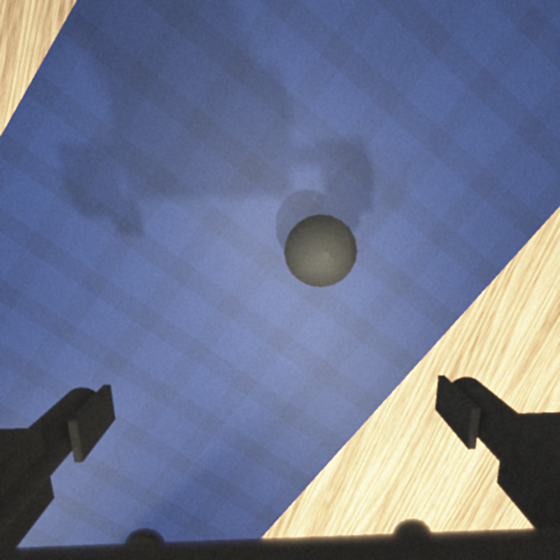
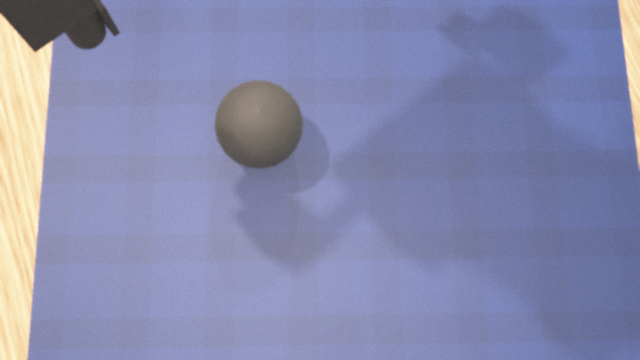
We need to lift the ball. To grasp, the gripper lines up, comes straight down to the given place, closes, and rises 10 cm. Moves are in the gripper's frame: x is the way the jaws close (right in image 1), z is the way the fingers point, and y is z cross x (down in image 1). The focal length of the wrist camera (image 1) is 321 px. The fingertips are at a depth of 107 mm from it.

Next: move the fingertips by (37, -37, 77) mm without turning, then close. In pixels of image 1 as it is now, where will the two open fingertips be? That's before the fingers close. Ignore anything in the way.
(242, 257) and (437, 253)

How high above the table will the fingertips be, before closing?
18 mm

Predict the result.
It's held firmly, and lifts cleanly.

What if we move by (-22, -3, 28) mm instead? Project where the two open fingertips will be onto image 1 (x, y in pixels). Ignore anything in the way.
(92, 358) and (351, 351)
